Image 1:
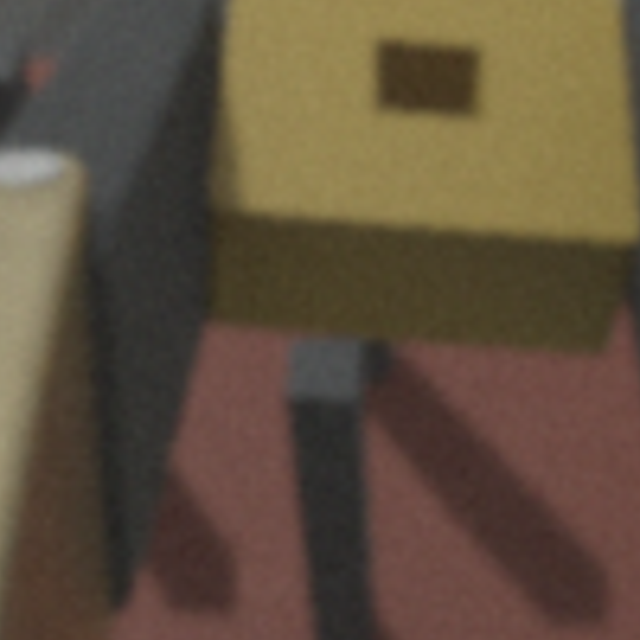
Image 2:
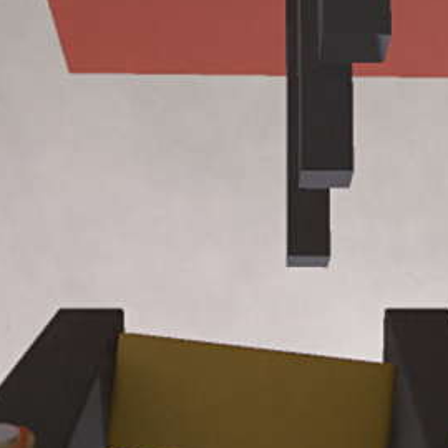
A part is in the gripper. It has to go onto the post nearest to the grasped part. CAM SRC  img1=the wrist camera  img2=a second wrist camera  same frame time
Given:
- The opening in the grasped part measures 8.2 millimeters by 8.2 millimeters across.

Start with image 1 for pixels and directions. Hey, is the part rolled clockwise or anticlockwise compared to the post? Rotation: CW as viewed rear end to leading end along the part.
anticlockwise

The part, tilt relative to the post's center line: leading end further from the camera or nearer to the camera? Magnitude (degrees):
nearer, 4 degrees

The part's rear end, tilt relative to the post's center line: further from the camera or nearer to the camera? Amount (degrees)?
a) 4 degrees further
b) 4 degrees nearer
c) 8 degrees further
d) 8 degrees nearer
a

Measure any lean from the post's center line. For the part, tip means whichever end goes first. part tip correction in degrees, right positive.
7

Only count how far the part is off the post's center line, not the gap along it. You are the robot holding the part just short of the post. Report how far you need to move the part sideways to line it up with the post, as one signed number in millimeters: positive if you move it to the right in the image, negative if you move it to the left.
-8 mm

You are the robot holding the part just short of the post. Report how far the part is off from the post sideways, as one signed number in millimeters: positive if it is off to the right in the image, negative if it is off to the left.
+8 mm
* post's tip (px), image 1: (323, 368)
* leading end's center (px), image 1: (410, 198)
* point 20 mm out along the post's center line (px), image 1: (311, 223)
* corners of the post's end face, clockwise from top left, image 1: (290, 338), (361, 340), (357, 399), (284, 396)
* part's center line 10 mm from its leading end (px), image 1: (424, 106)
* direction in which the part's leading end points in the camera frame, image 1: [-0.12, 0.74, 0.66]
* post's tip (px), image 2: (325, 179)
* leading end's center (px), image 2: (260, 364)
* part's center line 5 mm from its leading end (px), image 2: (255, 405)
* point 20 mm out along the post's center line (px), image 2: (327, 339)
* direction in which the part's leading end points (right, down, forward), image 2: [0.12, -0.99, 0.12]
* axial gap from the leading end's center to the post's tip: 23 mm
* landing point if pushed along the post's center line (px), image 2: (260, 180)
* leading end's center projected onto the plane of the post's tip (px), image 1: (414, 367)

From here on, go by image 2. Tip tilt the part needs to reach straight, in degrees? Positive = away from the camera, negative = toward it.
+4°

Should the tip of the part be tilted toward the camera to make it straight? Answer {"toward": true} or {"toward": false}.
{"toward": false}
